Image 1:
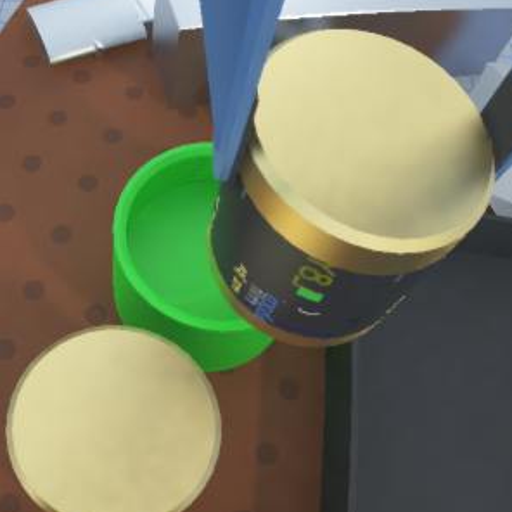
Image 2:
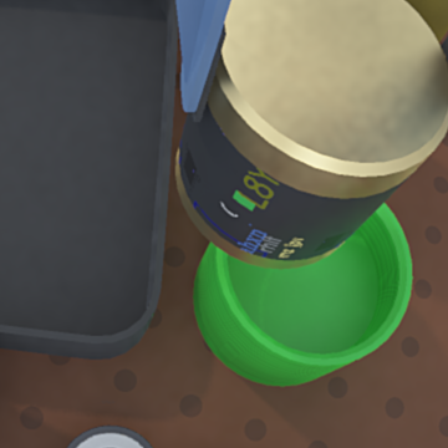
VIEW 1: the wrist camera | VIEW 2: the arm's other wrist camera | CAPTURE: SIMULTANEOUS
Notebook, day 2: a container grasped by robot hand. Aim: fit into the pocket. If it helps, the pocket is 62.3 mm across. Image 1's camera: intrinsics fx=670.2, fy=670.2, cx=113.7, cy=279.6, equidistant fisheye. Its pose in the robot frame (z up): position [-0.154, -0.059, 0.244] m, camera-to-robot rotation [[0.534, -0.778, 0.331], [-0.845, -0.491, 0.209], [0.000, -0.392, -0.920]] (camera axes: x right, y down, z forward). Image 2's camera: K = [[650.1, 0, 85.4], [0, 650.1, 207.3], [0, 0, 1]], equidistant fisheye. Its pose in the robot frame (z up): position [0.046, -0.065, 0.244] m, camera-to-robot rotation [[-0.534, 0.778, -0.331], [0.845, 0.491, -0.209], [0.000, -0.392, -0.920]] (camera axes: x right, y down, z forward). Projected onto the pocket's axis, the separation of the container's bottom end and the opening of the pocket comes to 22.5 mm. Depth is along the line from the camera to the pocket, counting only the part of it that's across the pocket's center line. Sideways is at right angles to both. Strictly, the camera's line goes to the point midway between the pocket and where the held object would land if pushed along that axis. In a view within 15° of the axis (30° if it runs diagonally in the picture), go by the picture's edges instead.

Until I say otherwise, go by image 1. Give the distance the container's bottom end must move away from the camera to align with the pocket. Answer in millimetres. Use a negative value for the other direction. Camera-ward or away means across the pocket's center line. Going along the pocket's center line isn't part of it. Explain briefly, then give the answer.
Image 1: bottom at [304, 253], pocket at [219, 230]
Image 2: bottom at [270, 178], pocket at [319, 260]
Let g be the gap along the axis, d the offset away from image 1's camera, and s the offset to the right in image 1
s ≈ 27.3 mm
In image 1 it looks 1.1 mm out along the axis: 0.48 g + 0.87 d - 0.11 s = 1.1
In image 2 it looks 6.7 mm out along the axis: 0.46 g - 0.81 d - 0.36 s = 6.7
Solving: g = 22.4 mm, d = -7.7 mm
So: 7.7
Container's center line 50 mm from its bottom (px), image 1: [358, 160]
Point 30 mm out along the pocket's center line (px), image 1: [234, 182]
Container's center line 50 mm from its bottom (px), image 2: [321, 87]
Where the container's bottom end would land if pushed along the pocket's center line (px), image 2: [253, 207]
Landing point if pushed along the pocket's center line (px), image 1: [287, 282]
